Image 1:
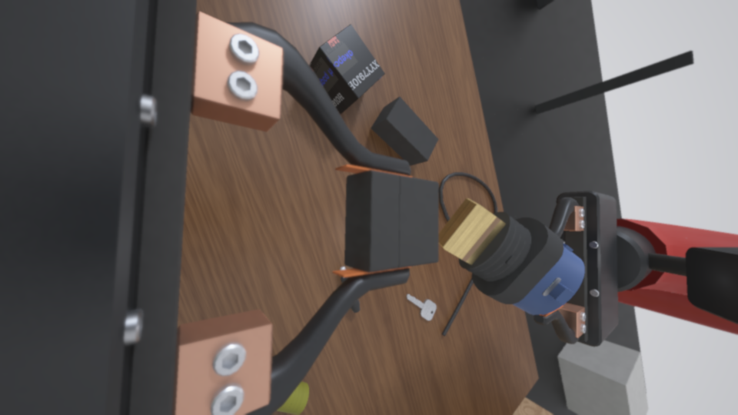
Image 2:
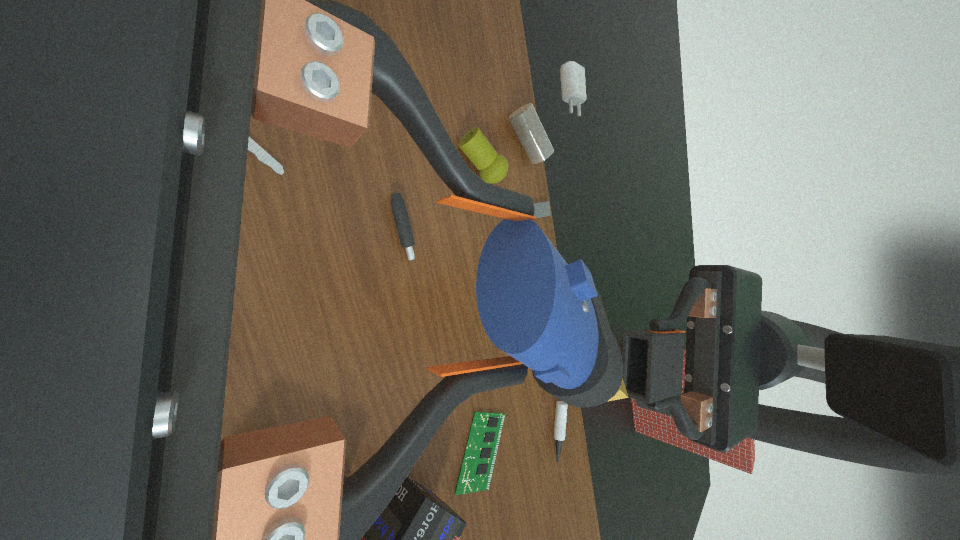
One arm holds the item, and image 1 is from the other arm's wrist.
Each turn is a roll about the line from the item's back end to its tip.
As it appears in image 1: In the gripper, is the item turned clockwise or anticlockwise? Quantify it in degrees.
Clockwise, 26°
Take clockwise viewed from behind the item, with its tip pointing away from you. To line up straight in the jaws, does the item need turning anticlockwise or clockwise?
Clockwise
